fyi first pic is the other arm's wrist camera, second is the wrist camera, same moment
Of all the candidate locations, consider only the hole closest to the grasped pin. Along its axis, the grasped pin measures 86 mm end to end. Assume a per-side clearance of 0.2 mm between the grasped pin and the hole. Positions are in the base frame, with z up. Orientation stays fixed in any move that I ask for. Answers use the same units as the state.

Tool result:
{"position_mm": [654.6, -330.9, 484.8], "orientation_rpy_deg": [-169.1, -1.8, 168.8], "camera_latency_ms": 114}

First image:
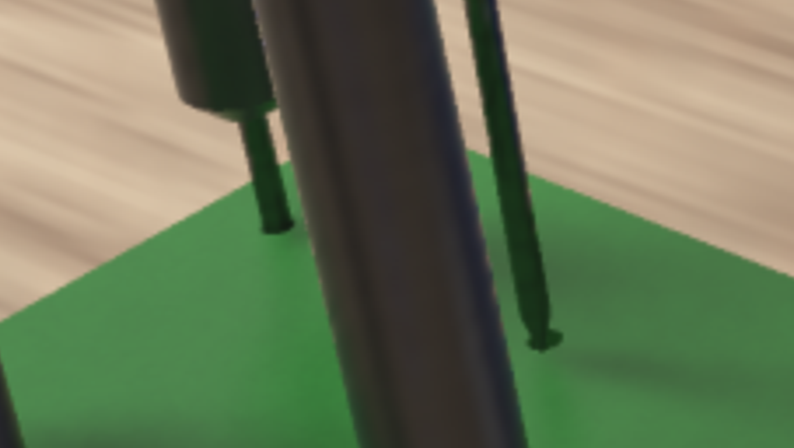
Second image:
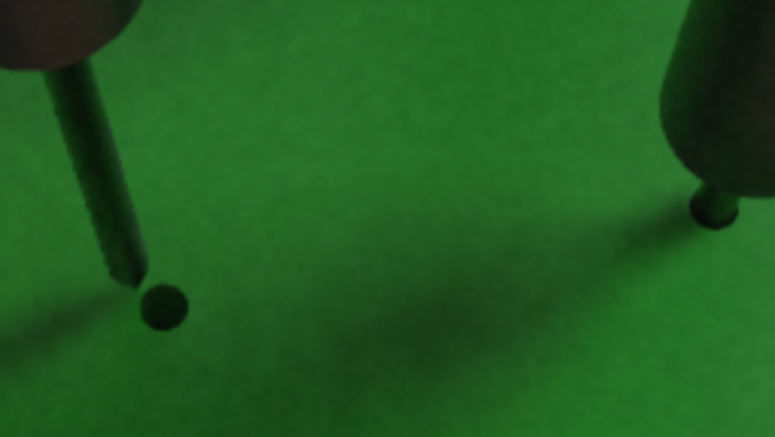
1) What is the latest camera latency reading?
114 ms
